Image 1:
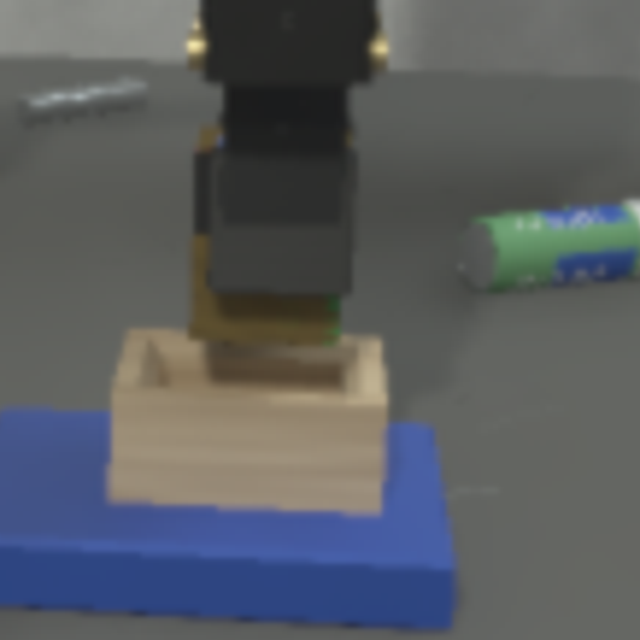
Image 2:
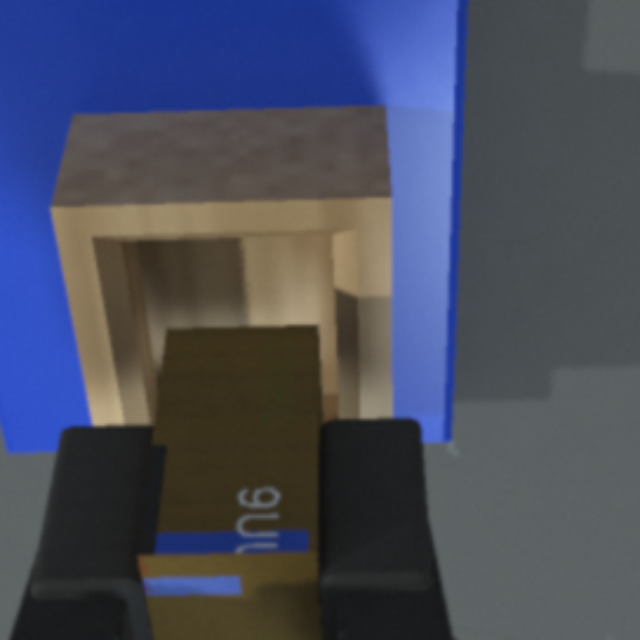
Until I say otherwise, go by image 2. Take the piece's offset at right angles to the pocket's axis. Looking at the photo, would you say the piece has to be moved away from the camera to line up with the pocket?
No
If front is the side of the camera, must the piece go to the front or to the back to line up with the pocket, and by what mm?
To the front, 1.4 mm.
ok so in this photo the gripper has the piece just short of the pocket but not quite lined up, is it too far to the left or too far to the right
too far to the right
